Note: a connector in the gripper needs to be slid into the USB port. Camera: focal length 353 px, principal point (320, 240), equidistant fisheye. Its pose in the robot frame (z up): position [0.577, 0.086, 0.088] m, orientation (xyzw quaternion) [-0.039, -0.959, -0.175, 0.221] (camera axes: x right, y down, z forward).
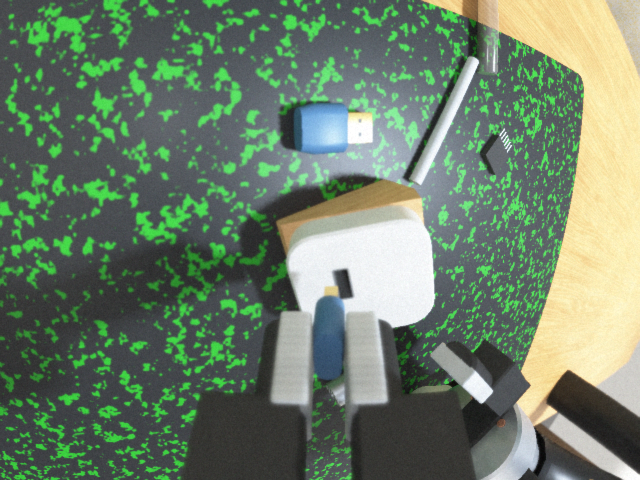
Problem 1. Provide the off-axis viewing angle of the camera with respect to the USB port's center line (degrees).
34°
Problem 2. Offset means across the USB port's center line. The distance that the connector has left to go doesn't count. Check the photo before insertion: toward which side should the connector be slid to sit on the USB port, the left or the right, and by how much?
The right, 4.5 mm
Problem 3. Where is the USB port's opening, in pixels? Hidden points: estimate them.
(343, 284)
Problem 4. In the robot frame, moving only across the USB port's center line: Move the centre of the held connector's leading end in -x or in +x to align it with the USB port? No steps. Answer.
-x
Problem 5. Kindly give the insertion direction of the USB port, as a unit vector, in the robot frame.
[-0.45, -0.11, -0.89]
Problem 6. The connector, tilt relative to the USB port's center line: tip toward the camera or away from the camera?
away
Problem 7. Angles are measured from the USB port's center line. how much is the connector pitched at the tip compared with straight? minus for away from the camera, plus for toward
-7°
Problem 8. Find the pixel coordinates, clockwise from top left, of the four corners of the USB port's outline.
(333, 271), (347, 268), (353, 297), (339, 299)
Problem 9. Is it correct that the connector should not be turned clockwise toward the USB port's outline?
Yes
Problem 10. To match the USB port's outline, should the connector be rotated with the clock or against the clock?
against
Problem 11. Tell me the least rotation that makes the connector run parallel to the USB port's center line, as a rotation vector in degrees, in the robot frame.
[-6, -2, 3]
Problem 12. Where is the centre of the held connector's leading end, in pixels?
(331, 301)
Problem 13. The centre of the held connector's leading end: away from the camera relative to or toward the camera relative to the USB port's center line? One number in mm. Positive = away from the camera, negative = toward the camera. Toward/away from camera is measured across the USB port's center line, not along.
+1.3
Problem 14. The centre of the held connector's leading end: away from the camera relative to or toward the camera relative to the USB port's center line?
away
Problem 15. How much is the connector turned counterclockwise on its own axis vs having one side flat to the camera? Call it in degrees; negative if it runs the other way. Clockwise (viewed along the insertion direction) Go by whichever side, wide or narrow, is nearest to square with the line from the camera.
+2
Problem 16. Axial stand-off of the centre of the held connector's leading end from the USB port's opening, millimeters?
7.8 mm
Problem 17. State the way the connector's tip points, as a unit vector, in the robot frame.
[-0.49, 0.01, -0.87]
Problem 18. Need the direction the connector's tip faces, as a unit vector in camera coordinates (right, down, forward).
[0.06, -0.35, 0.94]
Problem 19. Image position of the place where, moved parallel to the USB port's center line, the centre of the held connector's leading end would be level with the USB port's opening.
(330, 288)
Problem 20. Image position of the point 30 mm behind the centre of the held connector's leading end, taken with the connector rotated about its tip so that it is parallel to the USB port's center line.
(331, 366)
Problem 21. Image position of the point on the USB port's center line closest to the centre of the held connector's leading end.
(344, 297)
